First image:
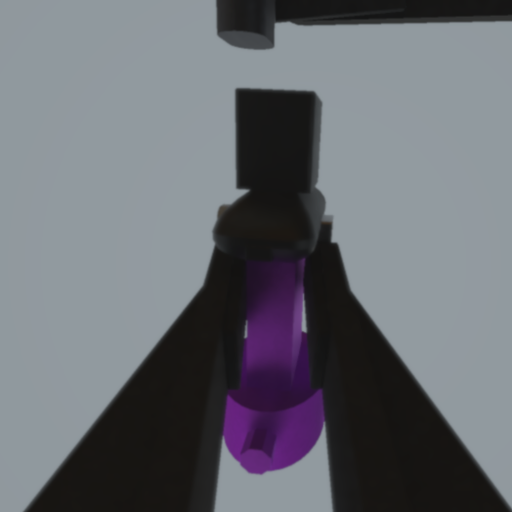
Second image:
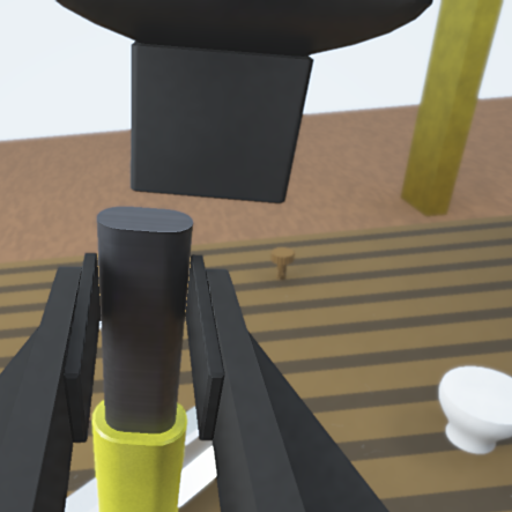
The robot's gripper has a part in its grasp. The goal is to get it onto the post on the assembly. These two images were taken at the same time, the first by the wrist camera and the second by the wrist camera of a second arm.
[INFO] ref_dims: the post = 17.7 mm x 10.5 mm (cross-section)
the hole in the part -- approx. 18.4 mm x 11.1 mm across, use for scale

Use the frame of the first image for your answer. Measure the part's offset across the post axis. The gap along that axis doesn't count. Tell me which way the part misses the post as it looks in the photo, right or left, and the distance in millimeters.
Right, 8 millimeters
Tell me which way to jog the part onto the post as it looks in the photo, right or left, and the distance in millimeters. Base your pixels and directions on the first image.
Left, 8 millimeters
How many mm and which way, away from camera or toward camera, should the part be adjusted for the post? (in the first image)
12 mm away from the camera.
